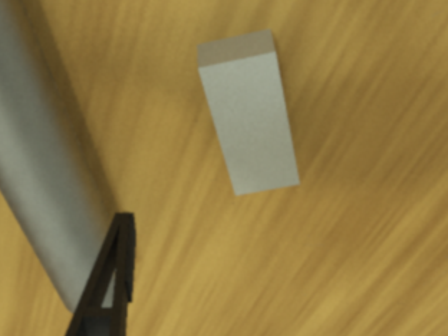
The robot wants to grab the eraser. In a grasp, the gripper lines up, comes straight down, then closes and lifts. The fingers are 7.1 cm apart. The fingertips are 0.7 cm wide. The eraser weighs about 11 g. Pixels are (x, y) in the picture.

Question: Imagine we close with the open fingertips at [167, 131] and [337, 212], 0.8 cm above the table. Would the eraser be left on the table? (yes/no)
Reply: yes
